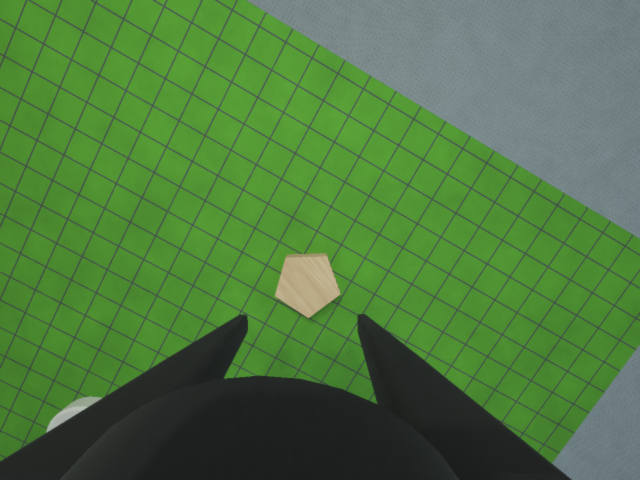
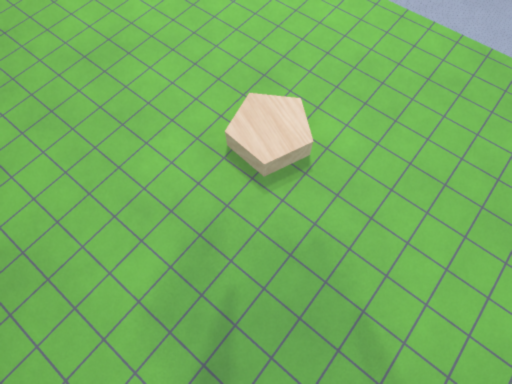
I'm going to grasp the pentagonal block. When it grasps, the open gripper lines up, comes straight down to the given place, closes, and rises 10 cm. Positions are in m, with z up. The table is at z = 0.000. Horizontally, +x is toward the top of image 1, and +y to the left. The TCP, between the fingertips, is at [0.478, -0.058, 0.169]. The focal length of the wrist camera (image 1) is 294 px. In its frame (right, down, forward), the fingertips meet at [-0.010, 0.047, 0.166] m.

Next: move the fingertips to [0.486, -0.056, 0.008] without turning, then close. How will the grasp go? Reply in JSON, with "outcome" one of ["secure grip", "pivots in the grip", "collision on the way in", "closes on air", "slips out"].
{"outcome": "secure grip"}

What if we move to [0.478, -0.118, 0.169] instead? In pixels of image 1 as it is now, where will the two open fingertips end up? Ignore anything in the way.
[352, 323] and [461, 322]

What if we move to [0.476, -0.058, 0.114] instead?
[265, 295] and [348, 295]

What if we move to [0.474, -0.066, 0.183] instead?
[256, 342] and [375, 341]

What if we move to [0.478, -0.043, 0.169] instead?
[220, 323] and [330, 322]

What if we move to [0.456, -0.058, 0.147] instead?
[257, 342] and [352, 341]

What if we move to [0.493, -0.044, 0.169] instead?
[221, 297] and [332, 297]

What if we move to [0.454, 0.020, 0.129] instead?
[152, 332] and [239, 332]

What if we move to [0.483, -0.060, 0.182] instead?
[245, 324] and [364, 324]
